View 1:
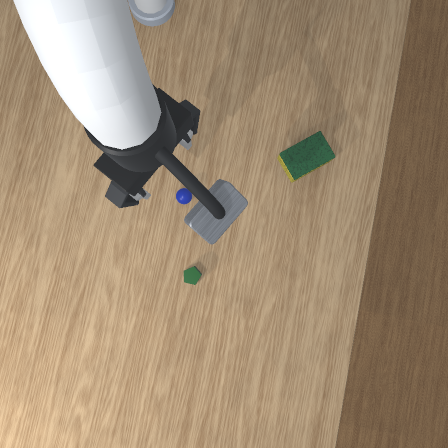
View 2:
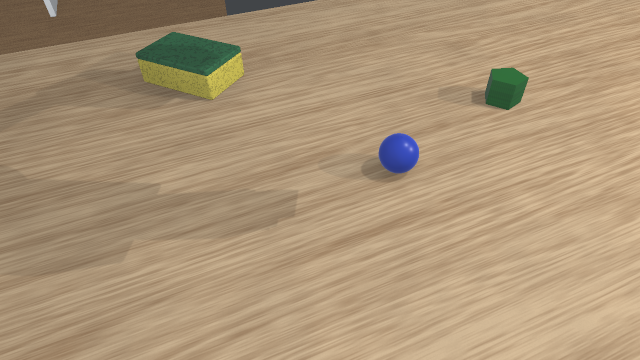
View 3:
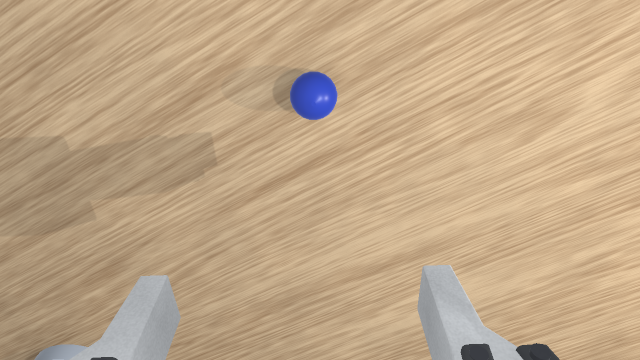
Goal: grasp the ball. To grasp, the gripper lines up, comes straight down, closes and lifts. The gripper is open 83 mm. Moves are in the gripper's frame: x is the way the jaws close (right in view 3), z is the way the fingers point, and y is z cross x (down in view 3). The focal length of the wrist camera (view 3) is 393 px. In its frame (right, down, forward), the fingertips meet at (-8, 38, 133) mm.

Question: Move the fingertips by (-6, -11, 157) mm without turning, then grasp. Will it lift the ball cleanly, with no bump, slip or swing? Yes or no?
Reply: Yes

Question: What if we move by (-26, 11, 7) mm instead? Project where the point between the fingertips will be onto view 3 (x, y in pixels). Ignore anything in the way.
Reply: (228, 303)

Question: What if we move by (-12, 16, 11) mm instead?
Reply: (269, 301)

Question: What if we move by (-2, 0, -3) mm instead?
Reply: (289, 299)
